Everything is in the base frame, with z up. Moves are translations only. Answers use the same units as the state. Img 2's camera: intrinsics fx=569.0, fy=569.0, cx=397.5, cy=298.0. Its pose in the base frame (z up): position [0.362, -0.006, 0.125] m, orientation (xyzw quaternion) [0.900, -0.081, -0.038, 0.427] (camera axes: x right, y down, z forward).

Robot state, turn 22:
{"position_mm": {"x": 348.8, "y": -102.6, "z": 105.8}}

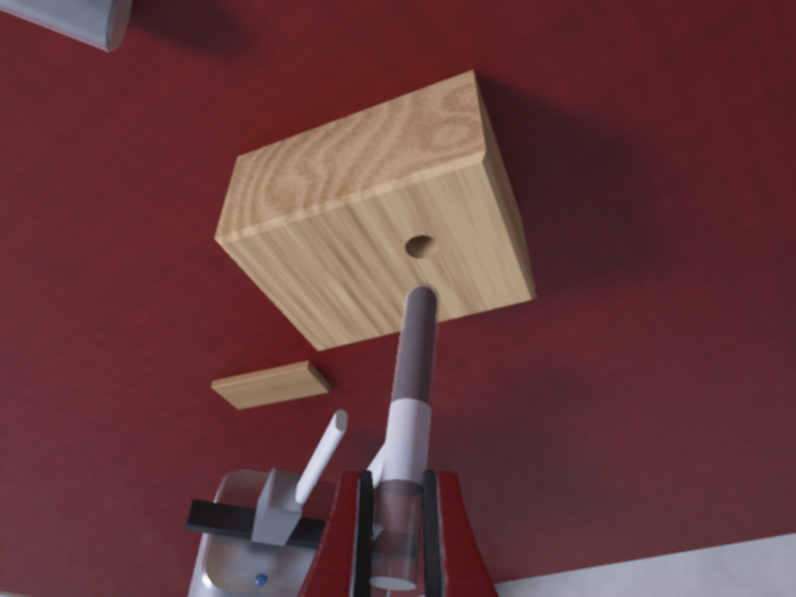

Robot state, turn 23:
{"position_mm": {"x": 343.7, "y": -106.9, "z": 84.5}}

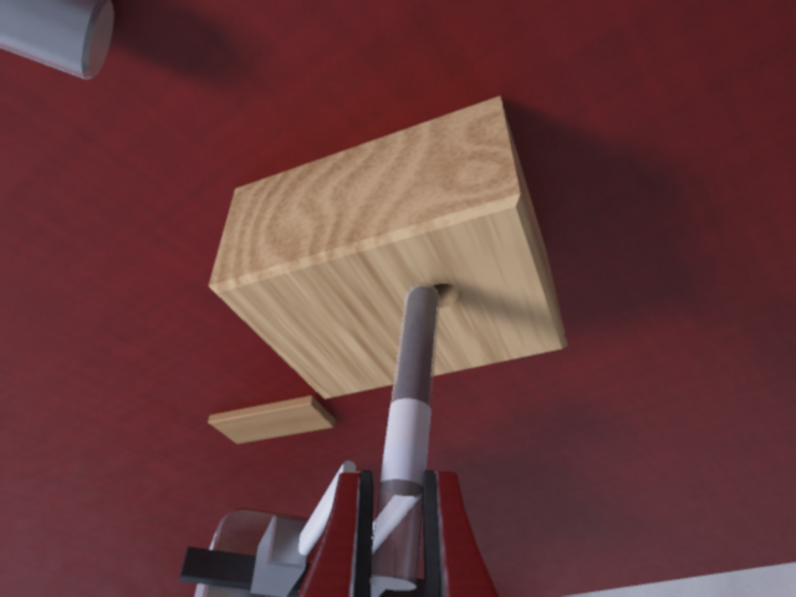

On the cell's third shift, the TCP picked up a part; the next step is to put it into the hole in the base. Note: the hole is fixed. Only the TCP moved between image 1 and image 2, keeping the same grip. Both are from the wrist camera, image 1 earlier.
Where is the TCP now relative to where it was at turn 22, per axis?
{"x": -5.1, "y": -4.3, "z": -21.3}
